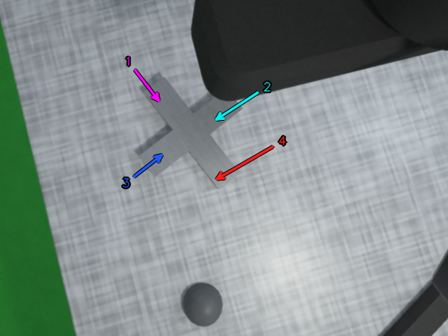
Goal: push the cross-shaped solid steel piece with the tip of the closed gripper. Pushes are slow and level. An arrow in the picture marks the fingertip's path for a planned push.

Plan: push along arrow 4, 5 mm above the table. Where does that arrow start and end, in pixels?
From [272, 146] to [217, 178]

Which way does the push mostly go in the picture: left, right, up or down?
left

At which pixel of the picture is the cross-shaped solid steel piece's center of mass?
[191, 132]

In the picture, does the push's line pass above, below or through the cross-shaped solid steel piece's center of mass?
Below it

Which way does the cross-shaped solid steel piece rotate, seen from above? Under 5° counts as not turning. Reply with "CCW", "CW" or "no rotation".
CW
